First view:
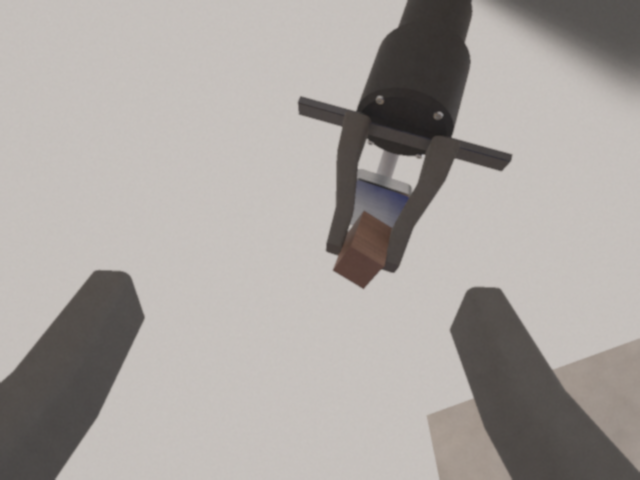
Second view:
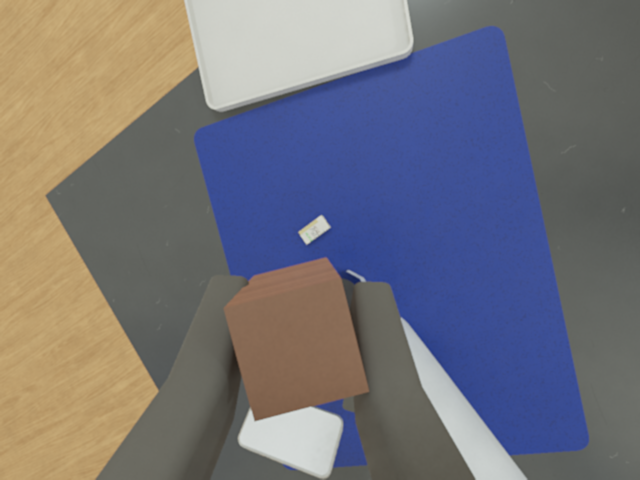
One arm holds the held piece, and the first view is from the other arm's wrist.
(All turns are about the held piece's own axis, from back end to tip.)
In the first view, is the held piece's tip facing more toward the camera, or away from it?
Toward
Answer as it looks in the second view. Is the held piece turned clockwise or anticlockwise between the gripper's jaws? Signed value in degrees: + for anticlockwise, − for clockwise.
+17
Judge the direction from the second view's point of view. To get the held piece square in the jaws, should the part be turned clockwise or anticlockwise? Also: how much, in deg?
Clockwise, 17°
